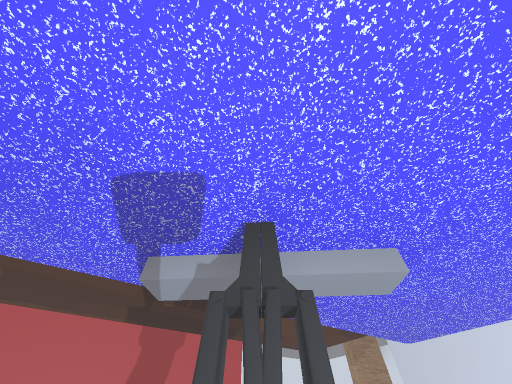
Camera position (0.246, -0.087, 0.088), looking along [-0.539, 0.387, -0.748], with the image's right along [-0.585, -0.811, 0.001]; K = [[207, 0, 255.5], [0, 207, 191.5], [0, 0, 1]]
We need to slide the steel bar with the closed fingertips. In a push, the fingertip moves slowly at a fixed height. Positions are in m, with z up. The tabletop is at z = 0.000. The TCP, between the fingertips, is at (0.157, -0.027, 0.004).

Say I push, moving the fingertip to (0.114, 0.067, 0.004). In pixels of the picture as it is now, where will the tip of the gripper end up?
(204, 290)

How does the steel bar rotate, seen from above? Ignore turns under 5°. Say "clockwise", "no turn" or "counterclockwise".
counterclockwise

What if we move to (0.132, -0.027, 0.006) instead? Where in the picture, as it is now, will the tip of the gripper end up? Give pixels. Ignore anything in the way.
(280, 250)

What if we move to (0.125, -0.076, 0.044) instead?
(380, 291)

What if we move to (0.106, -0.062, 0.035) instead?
(356, 292)
